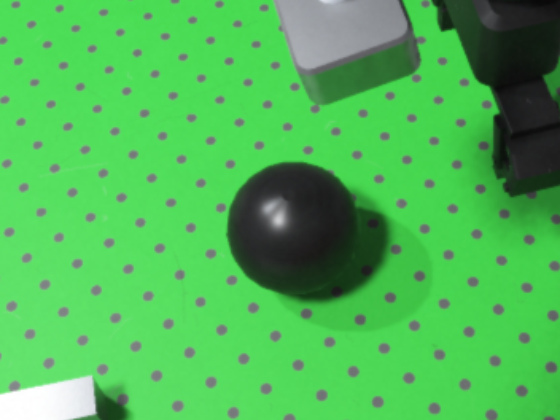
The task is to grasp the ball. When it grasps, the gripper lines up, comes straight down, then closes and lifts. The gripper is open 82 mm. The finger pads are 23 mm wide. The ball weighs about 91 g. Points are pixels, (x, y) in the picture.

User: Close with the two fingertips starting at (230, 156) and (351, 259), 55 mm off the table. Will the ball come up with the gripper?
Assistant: No.
